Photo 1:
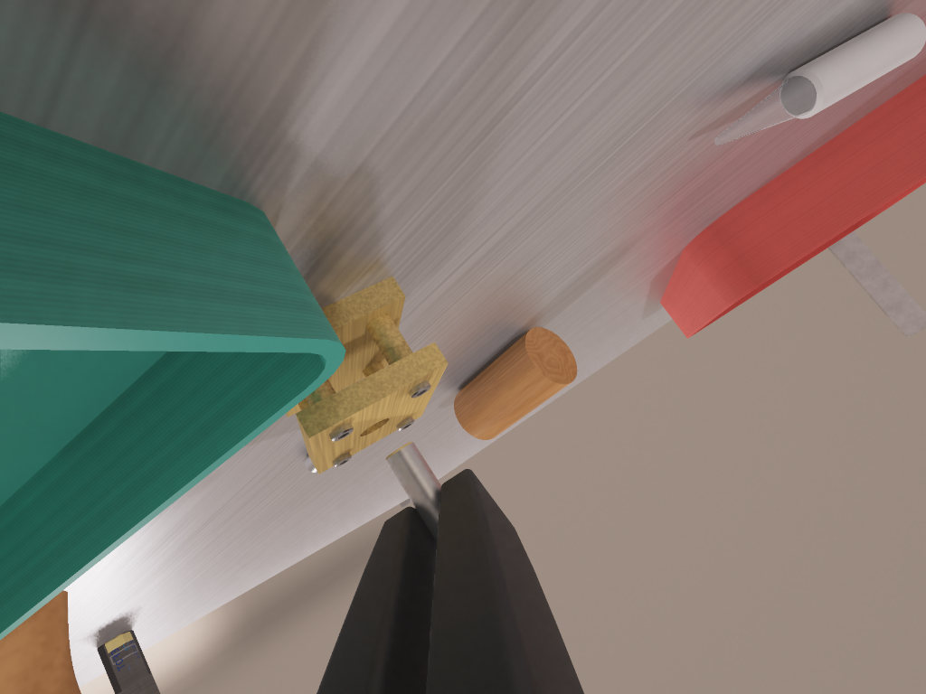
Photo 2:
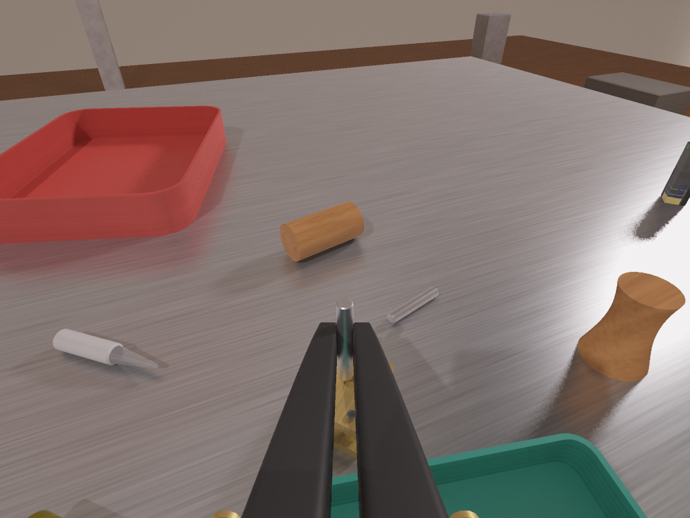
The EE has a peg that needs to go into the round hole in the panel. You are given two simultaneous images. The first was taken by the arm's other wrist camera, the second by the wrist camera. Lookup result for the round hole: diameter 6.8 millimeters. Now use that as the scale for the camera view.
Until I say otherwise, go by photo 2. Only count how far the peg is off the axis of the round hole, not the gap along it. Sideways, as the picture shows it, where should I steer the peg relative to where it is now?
Further right
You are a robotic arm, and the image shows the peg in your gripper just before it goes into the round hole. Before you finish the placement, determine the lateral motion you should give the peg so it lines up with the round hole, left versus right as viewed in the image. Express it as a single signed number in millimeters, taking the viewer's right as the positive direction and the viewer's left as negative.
+3 mm
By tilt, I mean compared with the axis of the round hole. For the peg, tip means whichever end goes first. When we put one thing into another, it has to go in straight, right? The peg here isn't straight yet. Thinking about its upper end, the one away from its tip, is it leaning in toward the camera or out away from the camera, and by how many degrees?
Out away from the camera, 5 degrees.
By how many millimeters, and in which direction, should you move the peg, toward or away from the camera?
2 mm away from the camera
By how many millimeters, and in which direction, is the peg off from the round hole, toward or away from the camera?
2 mm toward the camera
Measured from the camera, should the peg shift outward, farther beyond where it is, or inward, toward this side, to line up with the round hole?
Outward
